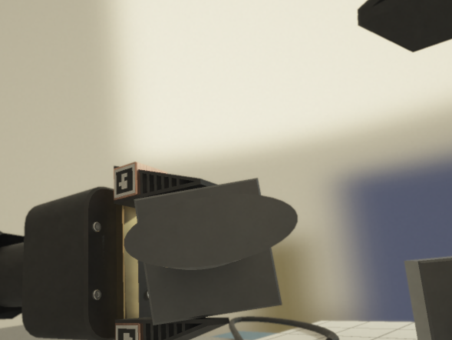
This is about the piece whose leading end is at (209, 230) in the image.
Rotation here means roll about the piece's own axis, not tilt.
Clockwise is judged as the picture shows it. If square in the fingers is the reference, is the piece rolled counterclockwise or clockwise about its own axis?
Counterclockwise

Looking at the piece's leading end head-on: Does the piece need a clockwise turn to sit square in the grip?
Yes

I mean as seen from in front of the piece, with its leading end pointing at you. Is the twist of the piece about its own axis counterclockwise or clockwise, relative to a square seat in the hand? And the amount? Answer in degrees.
Counterclockwise, 7°
